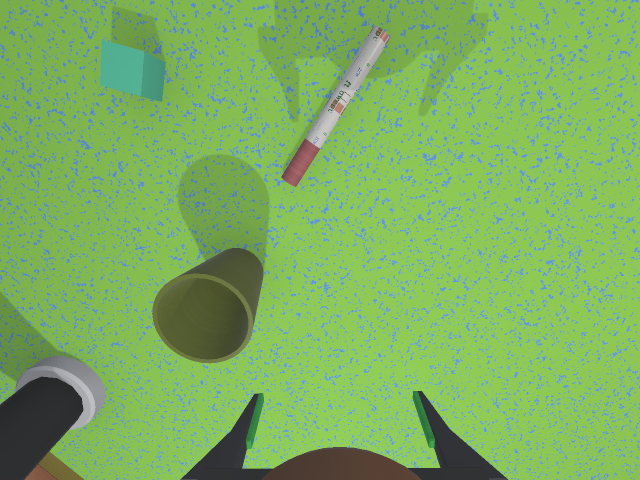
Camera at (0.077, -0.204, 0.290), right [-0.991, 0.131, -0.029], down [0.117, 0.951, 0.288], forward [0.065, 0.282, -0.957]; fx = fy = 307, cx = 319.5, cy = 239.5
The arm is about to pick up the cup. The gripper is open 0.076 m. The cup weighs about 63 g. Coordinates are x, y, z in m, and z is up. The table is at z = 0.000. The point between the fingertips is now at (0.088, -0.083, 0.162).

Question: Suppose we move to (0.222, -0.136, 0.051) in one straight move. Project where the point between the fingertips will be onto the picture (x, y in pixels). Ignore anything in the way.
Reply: (167, 256)

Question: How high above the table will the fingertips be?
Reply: 0.051 m

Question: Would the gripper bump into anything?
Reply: Yes

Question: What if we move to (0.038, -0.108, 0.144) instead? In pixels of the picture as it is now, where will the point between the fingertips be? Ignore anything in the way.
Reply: (422, 322)

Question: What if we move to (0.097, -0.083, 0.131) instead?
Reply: (321, 356)
